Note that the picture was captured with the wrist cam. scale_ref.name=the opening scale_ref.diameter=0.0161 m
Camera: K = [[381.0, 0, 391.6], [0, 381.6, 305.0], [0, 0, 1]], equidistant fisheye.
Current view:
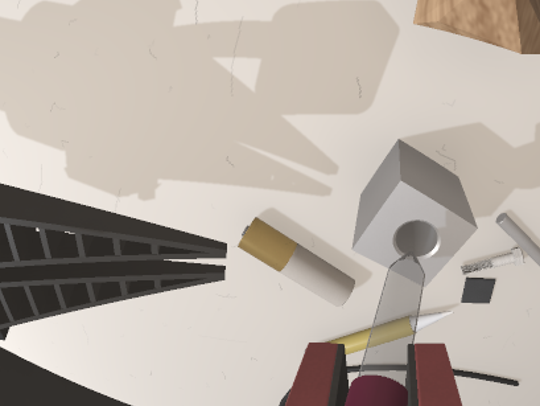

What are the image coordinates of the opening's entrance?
(416, 240)
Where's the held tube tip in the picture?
(410, 254)
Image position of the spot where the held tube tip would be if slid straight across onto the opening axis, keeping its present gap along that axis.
(417, 247)
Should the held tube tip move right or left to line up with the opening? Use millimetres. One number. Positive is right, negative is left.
2.7
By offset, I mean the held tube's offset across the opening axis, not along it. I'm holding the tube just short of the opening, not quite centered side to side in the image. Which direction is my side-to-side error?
Leftward.
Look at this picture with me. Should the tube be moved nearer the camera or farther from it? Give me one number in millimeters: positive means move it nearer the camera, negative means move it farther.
+2.9 mm
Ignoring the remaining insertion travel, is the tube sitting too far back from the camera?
Yes.
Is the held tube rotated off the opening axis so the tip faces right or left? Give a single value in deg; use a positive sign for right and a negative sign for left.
10
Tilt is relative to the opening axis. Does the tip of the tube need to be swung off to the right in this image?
No.
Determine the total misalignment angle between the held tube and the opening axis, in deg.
10 deg
